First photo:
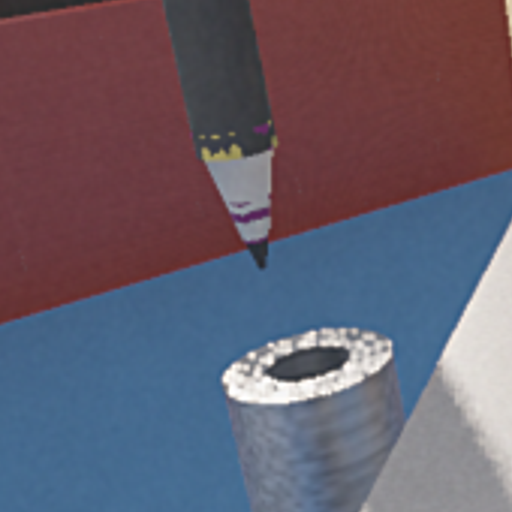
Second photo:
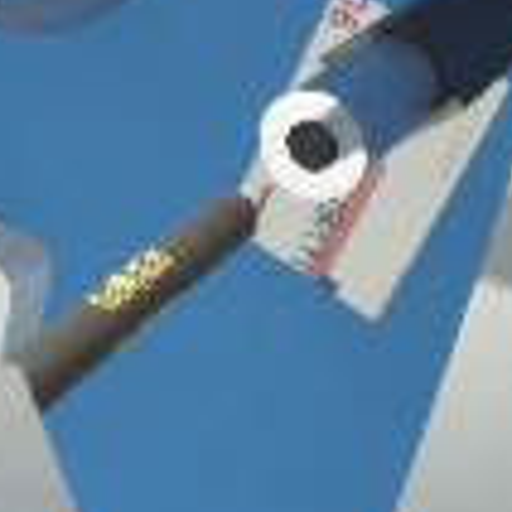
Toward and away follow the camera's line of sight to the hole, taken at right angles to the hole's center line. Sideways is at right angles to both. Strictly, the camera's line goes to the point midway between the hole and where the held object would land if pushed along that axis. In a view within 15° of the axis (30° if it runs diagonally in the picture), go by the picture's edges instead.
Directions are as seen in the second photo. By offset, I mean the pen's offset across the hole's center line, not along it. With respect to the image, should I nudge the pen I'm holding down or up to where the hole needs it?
up
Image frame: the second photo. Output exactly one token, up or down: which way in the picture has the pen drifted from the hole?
down
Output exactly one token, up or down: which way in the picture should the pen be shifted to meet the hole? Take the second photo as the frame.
up
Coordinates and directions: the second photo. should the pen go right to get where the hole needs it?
yes
